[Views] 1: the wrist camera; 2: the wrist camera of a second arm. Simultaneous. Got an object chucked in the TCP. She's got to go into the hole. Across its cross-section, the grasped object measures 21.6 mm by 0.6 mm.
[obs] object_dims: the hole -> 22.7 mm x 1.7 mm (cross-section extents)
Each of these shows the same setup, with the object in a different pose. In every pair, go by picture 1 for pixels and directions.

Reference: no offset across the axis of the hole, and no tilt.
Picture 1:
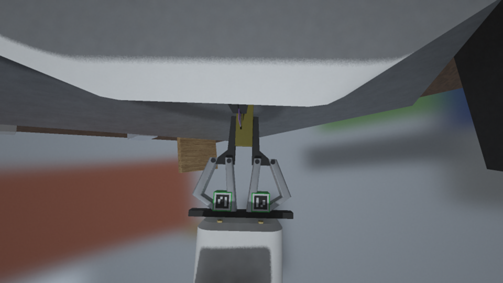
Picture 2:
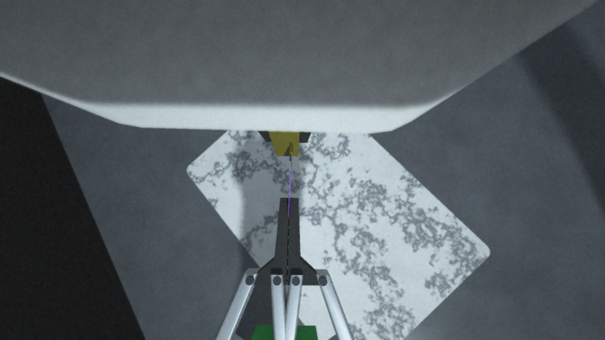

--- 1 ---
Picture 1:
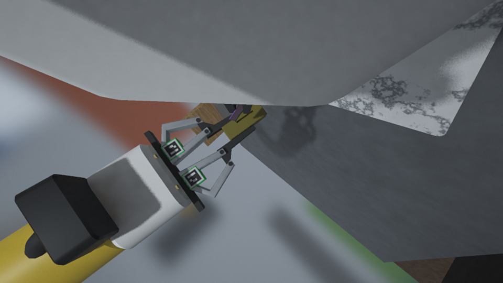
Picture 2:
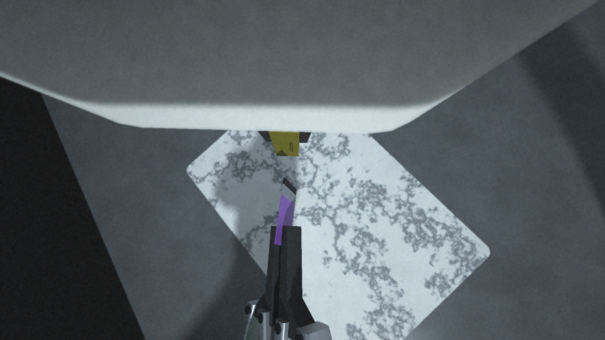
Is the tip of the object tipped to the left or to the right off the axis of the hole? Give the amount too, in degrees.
5.3 degrees right
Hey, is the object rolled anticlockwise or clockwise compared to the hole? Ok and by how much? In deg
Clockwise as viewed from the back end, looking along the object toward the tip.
19.5 degrees anticlockwise
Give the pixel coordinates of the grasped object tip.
(241, 112)
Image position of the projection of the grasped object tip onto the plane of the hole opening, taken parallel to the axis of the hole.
(241, 118)
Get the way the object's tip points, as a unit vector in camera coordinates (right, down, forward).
[0.04, -0.04, 1.00]
